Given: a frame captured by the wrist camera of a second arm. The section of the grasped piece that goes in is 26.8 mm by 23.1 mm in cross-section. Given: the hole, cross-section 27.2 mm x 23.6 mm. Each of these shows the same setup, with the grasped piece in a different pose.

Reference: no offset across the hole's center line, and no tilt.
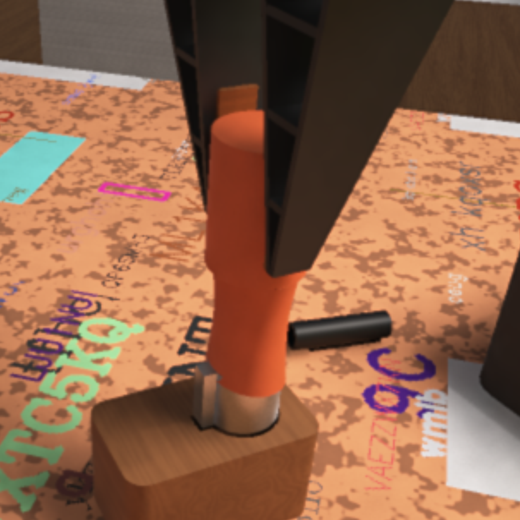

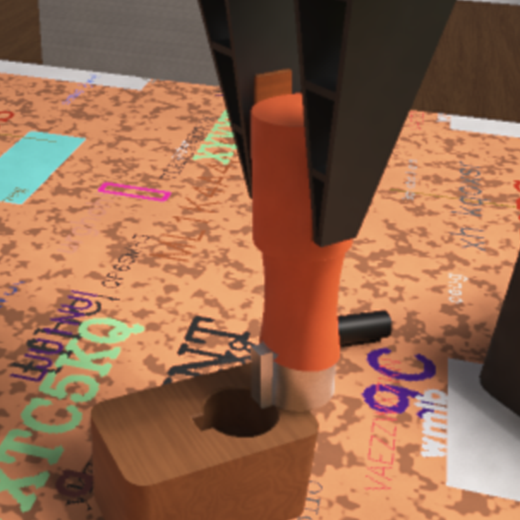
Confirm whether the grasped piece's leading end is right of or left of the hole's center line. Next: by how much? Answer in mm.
right, 17.0 mm
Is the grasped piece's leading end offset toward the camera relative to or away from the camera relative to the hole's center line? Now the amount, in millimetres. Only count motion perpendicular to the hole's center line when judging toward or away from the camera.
away, 11.7 mm
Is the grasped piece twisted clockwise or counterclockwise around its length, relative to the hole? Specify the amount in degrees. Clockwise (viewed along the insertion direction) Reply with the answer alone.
0°
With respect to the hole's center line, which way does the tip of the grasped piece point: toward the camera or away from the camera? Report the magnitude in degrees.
toward, 2°
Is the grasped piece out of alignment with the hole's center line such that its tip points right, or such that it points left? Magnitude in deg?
right, 5°
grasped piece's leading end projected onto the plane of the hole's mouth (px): [297, 394]
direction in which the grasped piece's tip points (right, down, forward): [0.06, 0.84, 0.54]
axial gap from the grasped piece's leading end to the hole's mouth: 1.6 mm

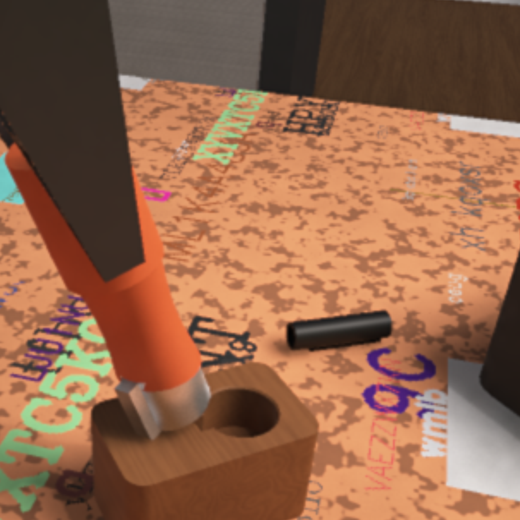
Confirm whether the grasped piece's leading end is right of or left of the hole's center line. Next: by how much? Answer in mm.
left, 20.4 mm
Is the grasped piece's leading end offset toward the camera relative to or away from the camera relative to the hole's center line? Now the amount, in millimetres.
toward, 4.5 mm
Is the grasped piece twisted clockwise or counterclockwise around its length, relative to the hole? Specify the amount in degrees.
counterclockwise, 27°
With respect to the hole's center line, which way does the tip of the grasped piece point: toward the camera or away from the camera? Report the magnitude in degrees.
away, 4°
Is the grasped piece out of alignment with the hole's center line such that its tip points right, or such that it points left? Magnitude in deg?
right, 19°
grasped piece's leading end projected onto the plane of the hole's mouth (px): [174, 415]
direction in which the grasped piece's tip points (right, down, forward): [0.30, 0.75, 0.59]
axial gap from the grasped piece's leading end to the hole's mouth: 4.2 mm

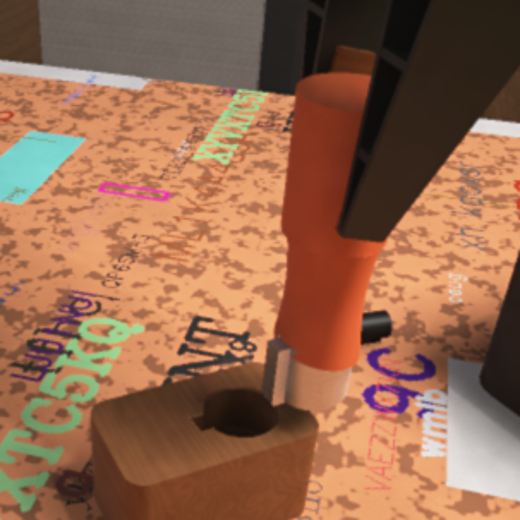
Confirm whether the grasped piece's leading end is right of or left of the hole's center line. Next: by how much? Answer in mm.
right, 19.7 mm
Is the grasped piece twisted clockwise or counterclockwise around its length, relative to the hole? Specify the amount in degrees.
counterclockwise, 3°
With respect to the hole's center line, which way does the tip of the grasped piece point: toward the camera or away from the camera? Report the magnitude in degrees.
0°
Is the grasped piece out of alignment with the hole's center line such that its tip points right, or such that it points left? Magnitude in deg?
0°
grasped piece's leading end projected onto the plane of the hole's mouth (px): [304, 414]
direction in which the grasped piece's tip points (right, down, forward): [-0.03, 0.81, 0.58]
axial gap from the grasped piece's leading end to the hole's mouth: 10.8 mm

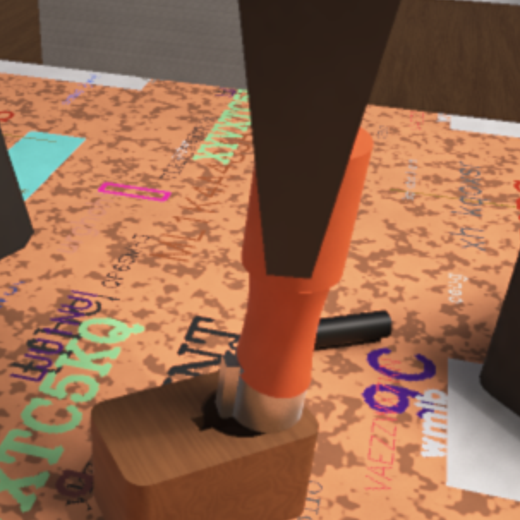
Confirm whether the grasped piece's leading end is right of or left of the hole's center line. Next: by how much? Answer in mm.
right, 7.3 mm
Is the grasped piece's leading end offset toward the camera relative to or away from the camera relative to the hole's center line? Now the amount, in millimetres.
away, 1.6 mm
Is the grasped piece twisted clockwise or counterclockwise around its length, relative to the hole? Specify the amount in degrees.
clockwise, 14°
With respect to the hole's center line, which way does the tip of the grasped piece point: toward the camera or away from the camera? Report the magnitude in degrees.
away, 1°
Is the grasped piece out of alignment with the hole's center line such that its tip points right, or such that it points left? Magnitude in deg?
left, 3°
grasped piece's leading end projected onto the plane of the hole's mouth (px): [264, 410]
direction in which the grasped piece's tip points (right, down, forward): [-0.07, 0.79, 0.61]
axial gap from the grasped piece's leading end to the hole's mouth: 0.7 mm

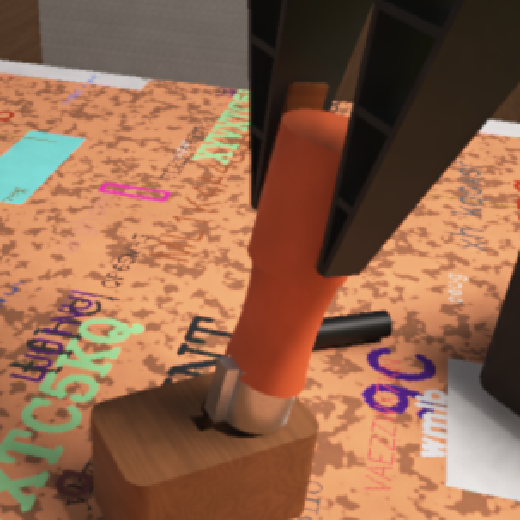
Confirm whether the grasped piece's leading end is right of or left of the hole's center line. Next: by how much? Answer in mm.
right, 3.1 mm
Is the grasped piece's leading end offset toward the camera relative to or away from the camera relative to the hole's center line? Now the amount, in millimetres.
toward, 1.4 mm
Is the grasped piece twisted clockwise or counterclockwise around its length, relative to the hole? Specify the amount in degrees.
0°
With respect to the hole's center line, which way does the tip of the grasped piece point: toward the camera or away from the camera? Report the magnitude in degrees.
toward, 2°
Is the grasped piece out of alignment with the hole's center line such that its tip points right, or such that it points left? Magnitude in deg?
left, 9°
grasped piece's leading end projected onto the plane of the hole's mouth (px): [250, 414]
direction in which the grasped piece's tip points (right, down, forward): [-0.19, 0.81, 0.56]
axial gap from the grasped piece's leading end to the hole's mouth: 1.9 mm

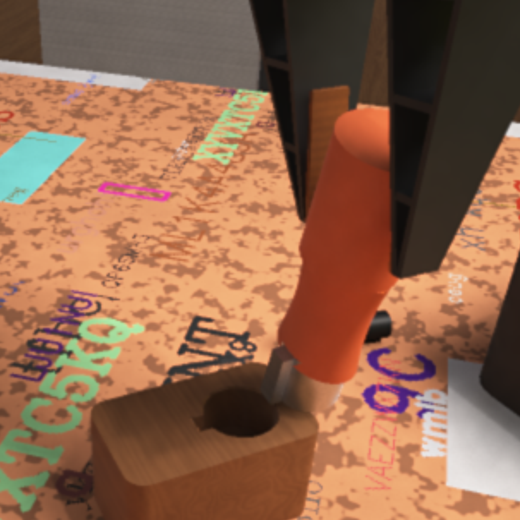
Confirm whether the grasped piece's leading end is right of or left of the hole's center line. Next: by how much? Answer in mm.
right, 18.6 mm
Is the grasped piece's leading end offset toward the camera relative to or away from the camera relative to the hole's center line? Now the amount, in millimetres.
away, 13.0 mm
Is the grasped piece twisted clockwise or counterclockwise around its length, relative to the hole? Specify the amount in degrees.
counterclockwise, 4°
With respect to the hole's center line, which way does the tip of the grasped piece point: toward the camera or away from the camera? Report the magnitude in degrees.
away, 9°
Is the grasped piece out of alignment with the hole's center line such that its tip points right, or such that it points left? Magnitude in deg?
left, 7°
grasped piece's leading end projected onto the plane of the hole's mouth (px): [302, 392]
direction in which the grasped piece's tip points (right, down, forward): [-0.12, 0.69, 0.71]
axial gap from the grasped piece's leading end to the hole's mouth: 3.0 mm

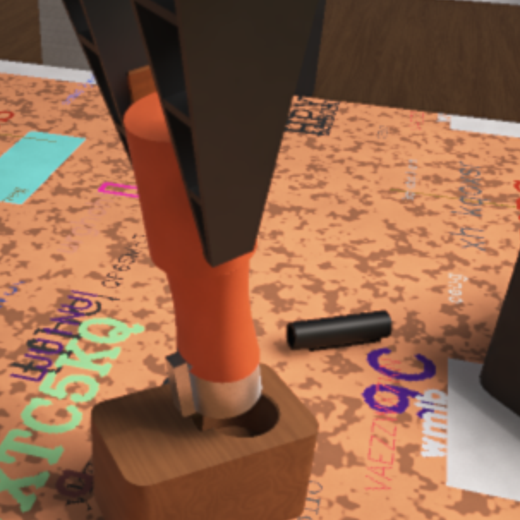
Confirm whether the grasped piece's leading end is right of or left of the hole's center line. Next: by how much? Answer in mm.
left, 5.8 mm
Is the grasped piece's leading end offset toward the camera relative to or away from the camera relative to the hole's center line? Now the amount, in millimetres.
toward, 4.0 mm
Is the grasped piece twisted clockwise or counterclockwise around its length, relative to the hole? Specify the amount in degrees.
counterclockwise, 2°
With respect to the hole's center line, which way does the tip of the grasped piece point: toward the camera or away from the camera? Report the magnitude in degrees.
away, 6°
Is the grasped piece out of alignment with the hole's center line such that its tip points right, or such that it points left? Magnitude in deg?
right, 9°
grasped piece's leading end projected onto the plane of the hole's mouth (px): [221, 417]
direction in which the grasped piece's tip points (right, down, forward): [0.14, 0.75, 0.65]
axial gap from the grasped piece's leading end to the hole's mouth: 10.2 mm
